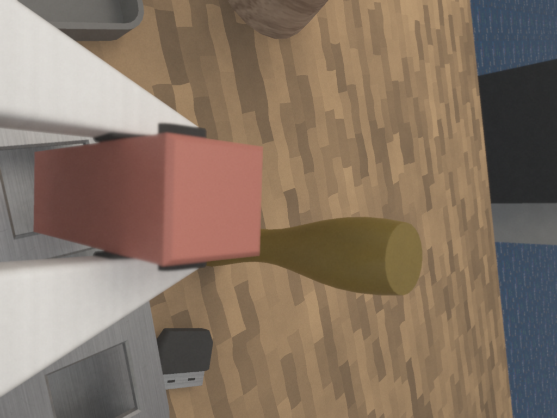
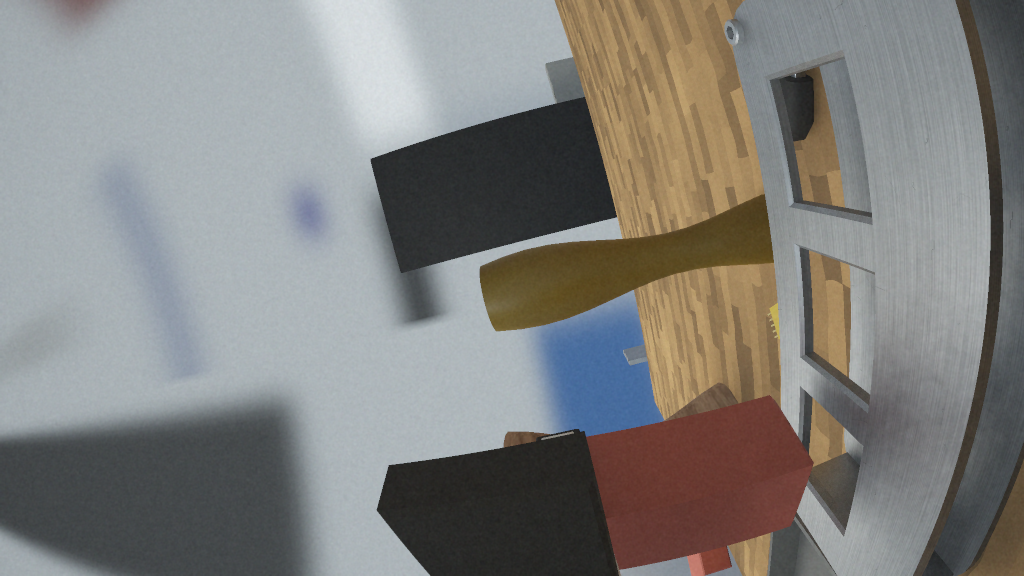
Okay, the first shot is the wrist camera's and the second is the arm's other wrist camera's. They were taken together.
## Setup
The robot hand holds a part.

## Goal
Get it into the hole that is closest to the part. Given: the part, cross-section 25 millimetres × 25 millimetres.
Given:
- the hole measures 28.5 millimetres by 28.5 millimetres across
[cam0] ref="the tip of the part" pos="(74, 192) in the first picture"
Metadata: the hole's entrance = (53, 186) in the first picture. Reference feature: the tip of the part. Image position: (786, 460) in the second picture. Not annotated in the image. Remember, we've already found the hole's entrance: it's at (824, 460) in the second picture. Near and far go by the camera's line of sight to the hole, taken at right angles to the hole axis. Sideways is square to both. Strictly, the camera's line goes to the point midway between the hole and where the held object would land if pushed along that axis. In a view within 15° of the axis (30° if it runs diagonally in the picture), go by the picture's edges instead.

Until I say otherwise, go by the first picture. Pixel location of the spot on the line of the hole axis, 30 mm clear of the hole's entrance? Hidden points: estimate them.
(85, 183)
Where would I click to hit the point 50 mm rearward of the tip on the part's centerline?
(148, 196)
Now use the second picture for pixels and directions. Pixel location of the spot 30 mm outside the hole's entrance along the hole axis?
(721, 499)
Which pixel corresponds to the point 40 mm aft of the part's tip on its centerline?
(636, 498)
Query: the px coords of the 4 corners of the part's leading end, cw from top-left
(775, 400), (813, 462), (794, 518), (764, 457)
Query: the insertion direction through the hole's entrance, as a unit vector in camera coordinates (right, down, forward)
[0.96, -0.24, -0.11]
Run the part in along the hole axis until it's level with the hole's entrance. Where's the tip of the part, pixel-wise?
(820, 446)
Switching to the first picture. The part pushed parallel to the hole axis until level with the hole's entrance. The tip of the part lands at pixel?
(63, 193)
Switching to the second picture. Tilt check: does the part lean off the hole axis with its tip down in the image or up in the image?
Down
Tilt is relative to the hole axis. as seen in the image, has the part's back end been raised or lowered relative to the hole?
it's been raised.
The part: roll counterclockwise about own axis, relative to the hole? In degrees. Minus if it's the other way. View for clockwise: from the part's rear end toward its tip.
-11
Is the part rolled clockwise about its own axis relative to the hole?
Yes
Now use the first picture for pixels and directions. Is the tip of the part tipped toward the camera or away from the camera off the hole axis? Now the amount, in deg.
Toward, 1°
